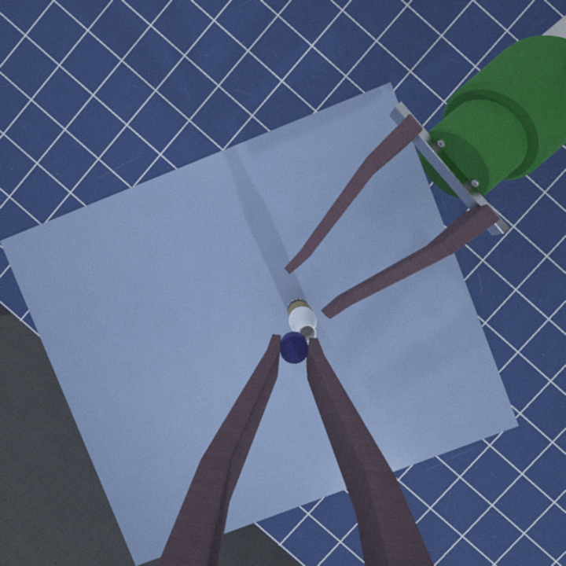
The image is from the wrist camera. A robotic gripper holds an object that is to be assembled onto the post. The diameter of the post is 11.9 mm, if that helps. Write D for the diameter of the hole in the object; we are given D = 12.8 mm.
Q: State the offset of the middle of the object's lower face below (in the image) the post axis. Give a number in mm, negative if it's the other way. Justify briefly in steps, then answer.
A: Leading end at (293, 344), post at (307, 333)
Gap along the axis ≈ 6.8 mm
Pushed straight on, it lands at (293, 342)
Its miss has a component of 8.9 px toward the bottom of the picture
Scale that way ≈ 1.51 px/mm
Offset = 8.9 / 1.51 = 5.9 mm
Answer: 5.9

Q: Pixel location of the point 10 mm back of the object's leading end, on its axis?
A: (294, 349)

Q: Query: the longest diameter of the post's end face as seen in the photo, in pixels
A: 18 px

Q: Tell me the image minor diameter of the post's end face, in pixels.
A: 18 px

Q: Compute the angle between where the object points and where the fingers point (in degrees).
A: 17°

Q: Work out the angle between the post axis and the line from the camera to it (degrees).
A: 13°

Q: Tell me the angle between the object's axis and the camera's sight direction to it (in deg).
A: 16°

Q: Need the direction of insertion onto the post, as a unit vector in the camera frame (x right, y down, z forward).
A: [0.02, -0.04, 1.00]

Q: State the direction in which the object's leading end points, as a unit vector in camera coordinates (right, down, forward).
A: [0.03, -0.07, 1.00]

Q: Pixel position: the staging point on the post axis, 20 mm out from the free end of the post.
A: (310, 340)
